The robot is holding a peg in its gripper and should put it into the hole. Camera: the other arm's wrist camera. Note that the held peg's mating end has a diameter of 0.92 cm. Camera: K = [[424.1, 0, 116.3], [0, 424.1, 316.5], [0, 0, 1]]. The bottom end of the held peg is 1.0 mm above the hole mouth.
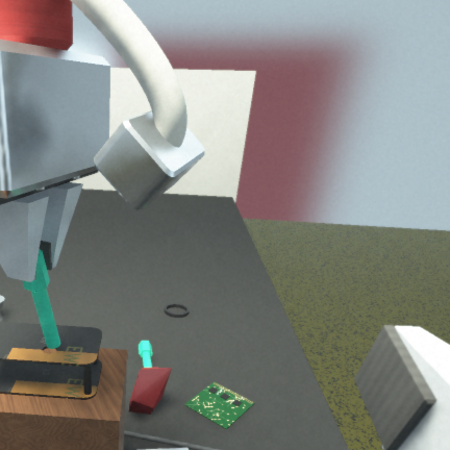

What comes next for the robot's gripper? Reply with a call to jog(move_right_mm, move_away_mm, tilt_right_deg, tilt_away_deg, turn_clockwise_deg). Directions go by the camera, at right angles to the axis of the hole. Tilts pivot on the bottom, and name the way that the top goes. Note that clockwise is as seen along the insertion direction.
jog(-2.9, -4.3, 10, 5, 0)
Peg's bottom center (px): [53, 344]
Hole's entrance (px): [49, 349]
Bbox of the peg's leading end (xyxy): [46, 339, 60, 348]
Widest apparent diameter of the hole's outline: 15 px
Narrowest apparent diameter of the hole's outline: 8 px
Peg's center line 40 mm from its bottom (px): [39, 292]
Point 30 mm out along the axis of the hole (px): [47, 307]
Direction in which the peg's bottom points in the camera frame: [0.13, 0.81, 0.57]
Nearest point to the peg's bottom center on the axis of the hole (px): [49, 348]
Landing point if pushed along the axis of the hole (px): [53, 345]
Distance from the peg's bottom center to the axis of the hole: 5 mm
